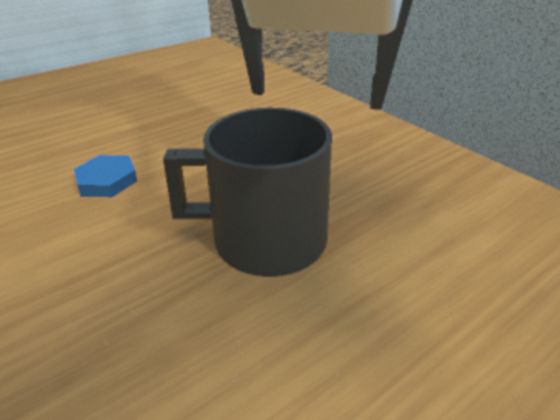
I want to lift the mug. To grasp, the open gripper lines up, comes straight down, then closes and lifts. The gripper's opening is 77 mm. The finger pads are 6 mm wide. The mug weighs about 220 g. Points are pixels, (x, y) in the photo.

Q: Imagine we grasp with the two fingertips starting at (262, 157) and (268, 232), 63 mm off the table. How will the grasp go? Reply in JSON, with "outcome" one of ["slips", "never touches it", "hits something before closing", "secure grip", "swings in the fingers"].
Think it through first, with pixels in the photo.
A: Way in: clear.
The fingers overlap it by 20 mm from their tips.
Width at the pads: 3 mm
Once gripped, the pads press on it head-on.
Weight: about 220 g
Center of mass: (261, 195), 40 mm horizontally from the middle of where it's gripped
The pads can hold that.
Answer: {"outcome": "secure grip"}
